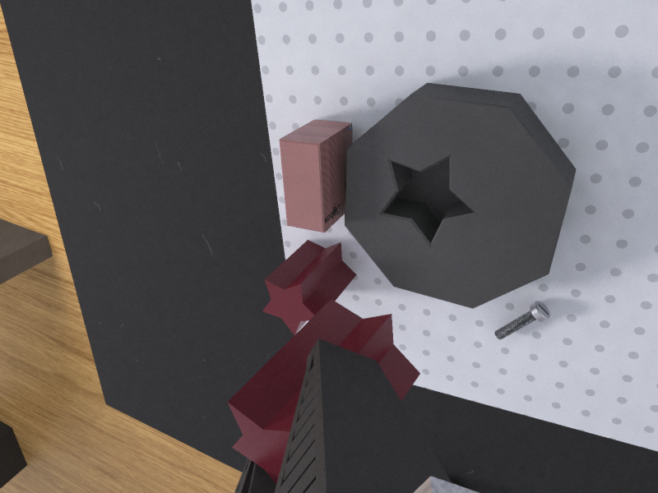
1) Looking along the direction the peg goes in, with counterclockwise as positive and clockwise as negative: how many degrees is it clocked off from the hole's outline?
-3°
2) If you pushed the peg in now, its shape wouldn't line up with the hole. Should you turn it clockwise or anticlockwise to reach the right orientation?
Turn it anticlockwise.
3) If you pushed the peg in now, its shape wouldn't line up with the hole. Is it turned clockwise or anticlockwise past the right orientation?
It's turned clockwise past it.
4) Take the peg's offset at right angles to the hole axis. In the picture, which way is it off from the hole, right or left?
right
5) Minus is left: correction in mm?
-10.3 mm
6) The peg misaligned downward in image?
Yes
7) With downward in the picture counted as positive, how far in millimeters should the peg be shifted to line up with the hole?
-9.5 mm
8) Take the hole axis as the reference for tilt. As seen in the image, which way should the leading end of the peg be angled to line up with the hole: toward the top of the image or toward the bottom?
bottom
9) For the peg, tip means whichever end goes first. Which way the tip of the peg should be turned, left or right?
It should be turned to the left.
